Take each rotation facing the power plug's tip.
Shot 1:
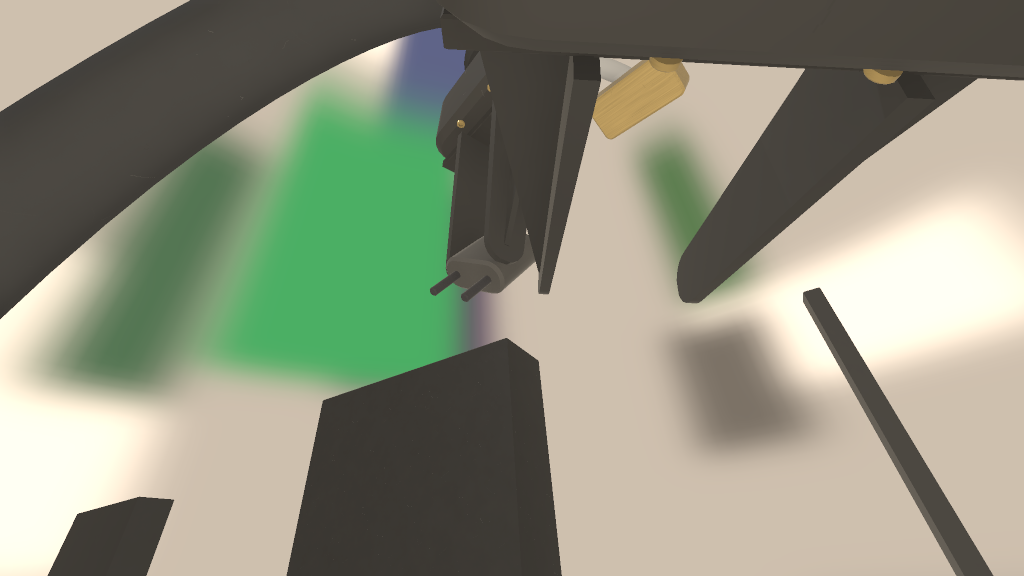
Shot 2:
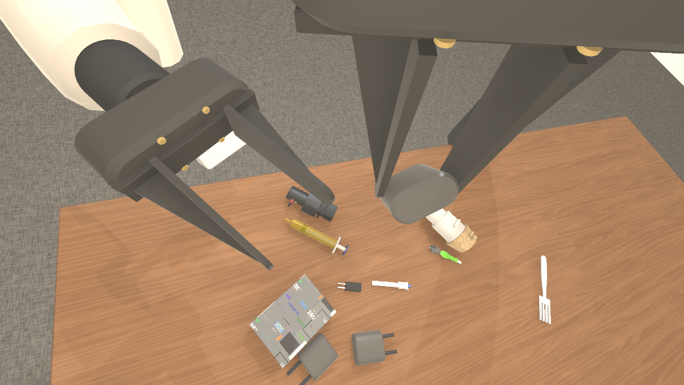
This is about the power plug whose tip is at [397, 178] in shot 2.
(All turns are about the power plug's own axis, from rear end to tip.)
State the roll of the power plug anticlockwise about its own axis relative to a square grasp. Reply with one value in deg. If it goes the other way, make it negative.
-30.8
